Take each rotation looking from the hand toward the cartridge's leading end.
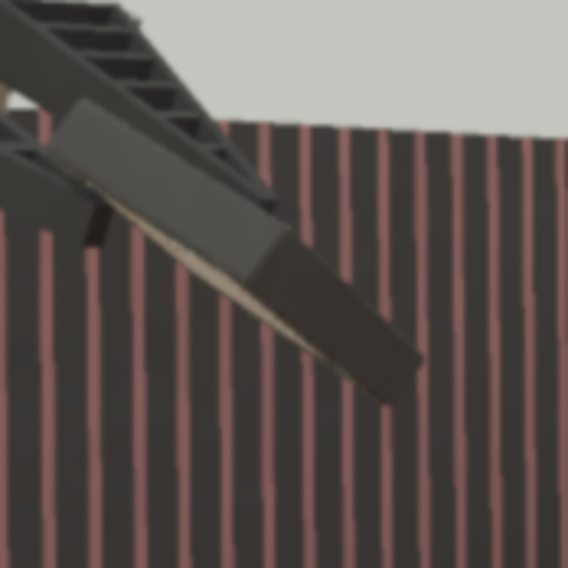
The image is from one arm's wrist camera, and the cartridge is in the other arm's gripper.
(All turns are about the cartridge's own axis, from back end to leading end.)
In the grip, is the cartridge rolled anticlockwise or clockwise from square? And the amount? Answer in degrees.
30.6° anticlockwise
